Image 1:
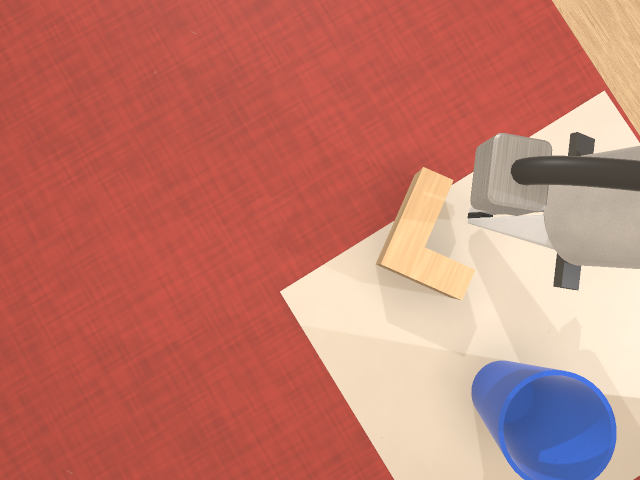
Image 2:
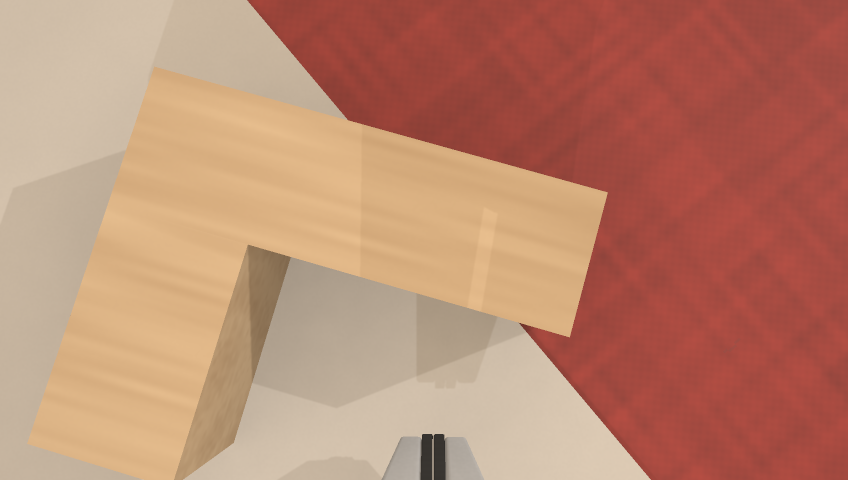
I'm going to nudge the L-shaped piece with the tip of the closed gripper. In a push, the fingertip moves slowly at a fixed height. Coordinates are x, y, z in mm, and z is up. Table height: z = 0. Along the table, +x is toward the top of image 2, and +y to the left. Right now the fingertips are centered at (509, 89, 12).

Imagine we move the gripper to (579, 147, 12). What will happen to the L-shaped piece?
It slides, and turns clockwise by about 35° (seen from above).

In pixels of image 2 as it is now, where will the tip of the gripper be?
(175, 137)

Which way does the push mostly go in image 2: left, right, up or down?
up
